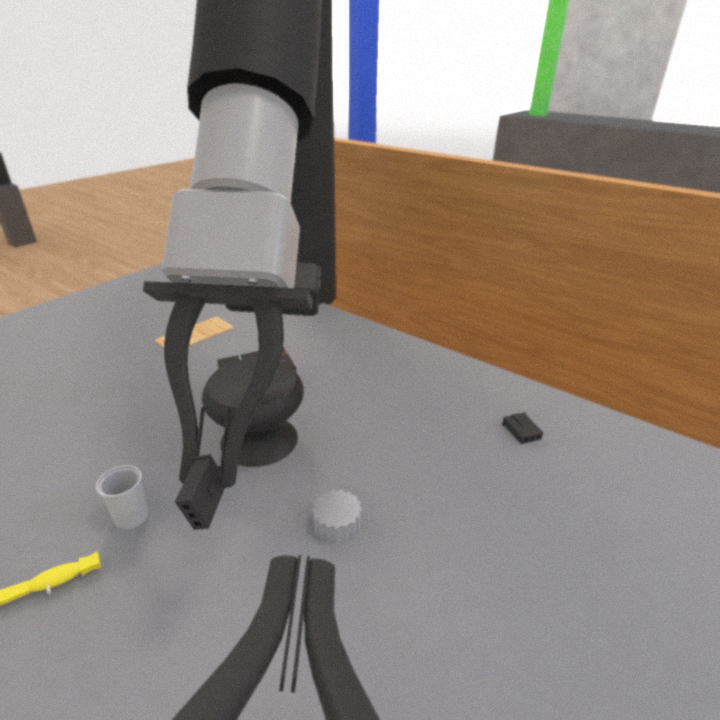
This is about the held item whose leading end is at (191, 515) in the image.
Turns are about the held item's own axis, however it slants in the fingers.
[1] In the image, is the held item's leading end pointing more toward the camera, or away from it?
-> Toward
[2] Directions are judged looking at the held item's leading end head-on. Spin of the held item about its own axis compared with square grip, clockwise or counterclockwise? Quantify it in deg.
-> Counterclockwise, 15°
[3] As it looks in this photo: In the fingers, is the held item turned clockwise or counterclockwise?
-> Counterclockwise
